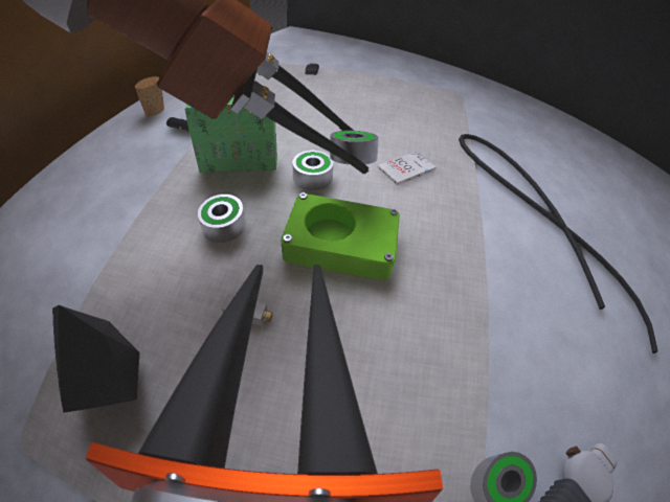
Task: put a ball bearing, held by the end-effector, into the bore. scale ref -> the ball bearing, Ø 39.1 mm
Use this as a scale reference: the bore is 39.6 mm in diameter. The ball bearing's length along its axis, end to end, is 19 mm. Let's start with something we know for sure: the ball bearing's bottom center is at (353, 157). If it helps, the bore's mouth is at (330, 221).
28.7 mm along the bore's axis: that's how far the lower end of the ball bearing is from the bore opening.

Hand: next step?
Swing the ball bearing's tail end 4° right and 19° towards the camera, pivoting on its bottom. Shift the ball bearing 13.2 mm left and 47.3 mm towards the camera. Then slide it straight in.

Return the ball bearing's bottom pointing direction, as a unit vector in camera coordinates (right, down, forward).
[-0.02, 0.84, 0.55]

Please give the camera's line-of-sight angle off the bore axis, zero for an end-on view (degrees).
43

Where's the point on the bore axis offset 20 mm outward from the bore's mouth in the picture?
(331, 202)

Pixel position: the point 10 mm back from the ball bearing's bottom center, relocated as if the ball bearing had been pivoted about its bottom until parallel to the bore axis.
(354, 147)

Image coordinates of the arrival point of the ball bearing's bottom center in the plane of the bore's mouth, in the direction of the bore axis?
(350, 183)

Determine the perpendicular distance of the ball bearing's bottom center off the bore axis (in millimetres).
49.1
